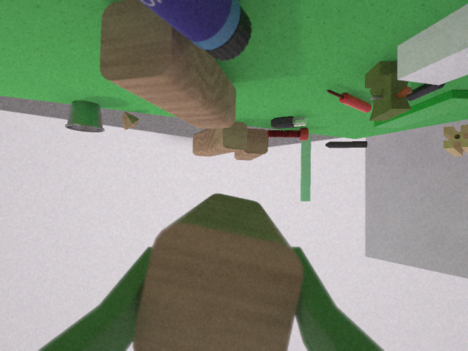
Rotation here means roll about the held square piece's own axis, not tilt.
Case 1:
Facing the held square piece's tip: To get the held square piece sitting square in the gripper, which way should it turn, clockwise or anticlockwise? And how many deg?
12° clockwise

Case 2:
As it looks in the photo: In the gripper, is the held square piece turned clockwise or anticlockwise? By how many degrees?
12° clockwise

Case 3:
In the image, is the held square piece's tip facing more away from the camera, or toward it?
away
